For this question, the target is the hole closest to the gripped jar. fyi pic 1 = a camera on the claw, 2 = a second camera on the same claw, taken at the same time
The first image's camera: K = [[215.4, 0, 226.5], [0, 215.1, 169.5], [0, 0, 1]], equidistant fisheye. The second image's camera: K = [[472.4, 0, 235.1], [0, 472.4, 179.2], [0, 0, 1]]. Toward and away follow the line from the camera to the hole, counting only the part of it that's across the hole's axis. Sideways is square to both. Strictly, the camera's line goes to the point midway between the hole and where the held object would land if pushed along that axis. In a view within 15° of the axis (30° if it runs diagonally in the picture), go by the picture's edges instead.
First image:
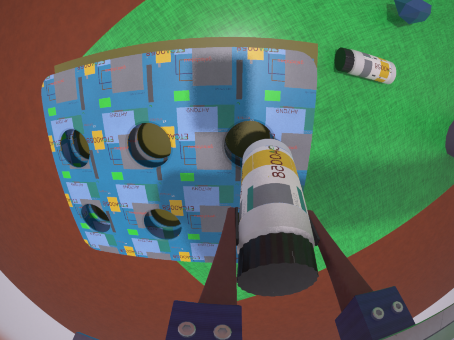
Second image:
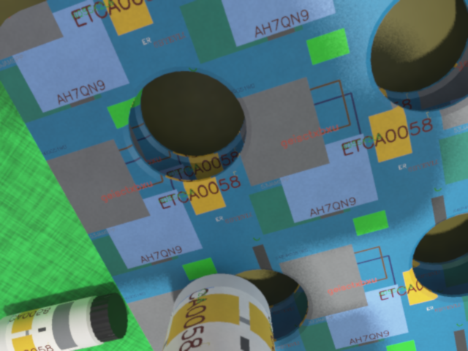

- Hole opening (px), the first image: (249, 146)
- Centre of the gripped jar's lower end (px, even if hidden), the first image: (267, 159)
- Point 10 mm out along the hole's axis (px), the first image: (250, 151)
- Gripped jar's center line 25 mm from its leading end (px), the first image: (270, 185)
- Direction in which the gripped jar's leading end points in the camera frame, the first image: [0.09, -0.58, 0.81]
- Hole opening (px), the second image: (260, 310)
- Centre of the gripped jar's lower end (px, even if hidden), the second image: (221, 315)
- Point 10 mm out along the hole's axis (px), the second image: (261, 333)
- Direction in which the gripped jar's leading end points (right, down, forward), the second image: [0.00, -0.26, 0.96]
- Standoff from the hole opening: 5 mm
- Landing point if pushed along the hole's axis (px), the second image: (221, 303)
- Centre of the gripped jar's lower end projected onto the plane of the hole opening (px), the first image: (266, 156)

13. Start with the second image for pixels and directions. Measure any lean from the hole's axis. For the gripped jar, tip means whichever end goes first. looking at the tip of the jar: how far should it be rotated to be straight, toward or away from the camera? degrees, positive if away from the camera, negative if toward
-12°

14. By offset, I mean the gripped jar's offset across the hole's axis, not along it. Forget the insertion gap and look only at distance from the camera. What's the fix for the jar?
Move it away from the camera.

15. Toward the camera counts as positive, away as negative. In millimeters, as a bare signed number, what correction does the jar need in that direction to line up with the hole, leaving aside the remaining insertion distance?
-3

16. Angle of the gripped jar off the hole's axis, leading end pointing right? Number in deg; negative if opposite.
0
